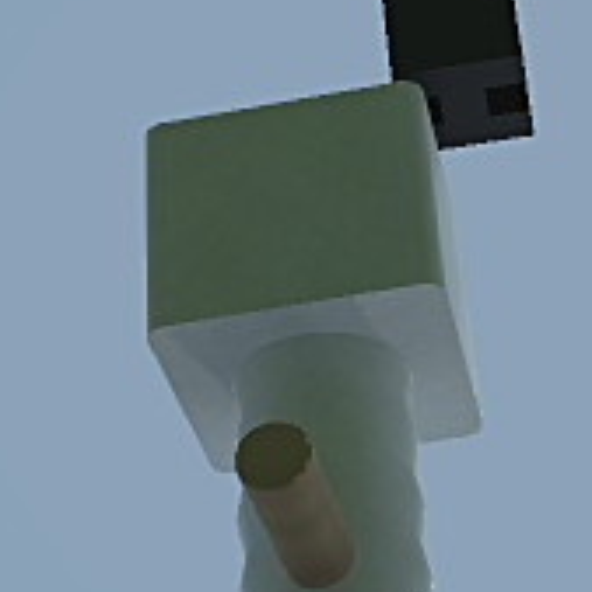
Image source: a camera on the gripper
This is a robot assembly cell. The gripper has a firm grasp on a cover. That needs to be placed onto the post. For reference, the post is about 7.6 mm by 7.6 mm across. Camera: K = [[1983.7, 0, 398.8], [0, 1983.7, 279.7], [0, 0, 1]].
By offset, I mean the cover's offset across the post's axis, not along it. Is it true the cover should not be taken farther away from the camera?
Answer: Yes

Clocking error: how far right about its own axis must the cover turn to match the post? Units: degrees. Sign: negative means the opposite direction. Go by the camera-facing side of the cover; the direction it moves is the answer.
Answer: 1

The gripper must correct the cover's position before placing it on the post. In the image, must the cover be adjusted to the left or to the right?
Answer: To the right

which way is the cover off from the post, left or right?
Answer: left

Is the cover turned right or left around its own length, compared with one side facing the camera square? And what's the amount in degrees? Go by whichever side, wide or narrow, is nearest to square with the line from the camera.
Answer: left, 9°
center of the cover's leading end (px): (308, 184)
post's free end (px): (464, 106)
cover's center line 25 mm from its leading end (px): (334, 559)
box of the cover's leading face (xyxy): [139, 74, 461, 281]
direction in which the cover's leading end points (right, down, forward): [-0.08, -0.82, 0.57]
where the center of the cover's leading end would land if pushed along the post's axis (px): (306, 158)
